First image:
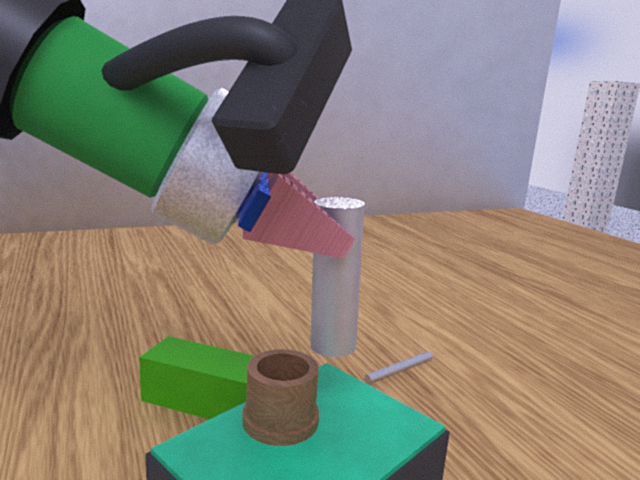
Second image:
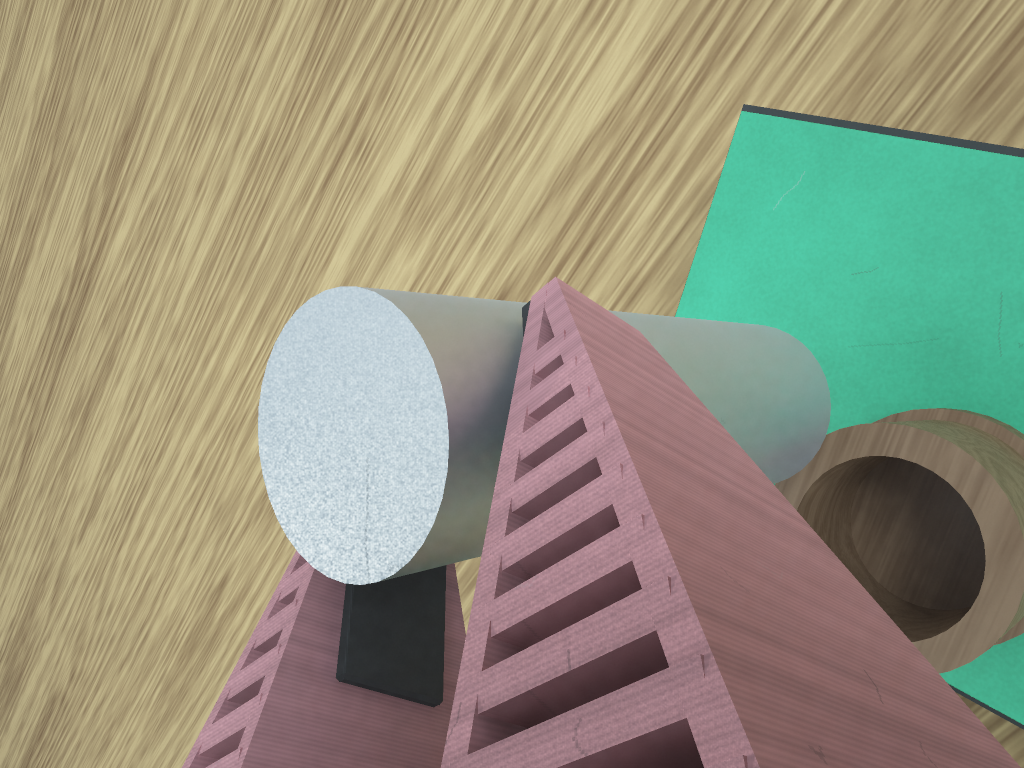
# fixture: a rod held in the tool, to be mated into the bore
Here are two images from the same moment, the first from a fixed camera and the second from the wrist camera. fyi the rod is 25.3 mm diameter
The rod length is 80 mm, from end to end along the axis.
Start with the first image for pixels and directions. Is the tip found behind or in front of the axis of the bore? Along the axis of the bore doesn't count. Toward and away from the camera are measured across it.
Behind
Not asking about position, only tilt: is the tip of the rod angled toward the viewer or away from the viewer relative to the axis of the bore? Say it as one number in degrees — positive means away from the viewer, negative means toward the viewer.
0.2
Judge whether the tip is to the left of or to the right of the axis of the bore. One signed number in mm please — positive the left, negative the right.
-26.5
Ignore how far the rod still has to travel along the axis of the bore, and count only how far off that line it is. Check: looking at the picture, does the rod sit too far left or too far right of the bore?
Too far right
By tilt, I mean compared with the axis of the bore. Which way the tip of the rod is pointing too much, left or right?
It points too much to the right.
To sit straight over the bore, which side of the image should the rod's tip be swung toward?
Left
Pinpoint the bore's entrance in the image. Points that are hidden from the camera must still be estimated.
(283, 366)
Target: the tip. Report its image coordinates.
(333, 345)
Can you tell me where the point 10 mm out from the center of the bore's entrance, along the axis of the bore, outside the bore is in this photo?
(283, 349)
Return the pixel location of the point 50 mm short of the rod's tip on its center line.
(336, 259)
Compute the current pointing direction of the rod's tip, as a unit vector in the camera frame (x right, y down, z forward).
[-0.03, 0.96, 0.28]
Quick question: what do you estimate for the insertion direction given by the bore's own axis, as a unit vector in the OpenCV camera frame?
[-0.06, 0.96, 0.28]
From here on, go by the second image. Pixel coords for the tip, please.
(749, 405)
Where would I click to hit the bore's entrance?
(882, 548)
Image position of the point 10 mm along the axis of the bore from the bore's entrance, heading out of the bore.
(859, 557)
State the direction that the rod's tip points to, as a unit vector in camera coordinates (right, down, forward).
[0.65, -0.02, 0.76]
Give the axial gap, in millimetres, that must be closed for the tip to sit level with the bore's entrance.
10.6 mm
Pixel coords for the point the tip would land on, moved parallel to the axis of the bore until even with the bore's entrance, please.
(778, 404)
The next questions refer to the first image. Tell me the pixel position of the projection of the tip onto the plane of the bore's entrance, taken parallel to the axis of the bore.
(332, 363)
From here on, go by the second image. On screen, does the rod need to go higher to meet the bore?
No
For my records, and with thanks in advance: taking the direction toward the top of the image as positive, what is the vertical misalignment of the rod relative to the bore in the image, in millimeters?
+25.0 mm
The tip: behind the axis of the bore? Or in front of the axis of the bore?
Behind
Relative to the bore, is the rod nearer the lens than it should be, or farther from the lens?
Farther
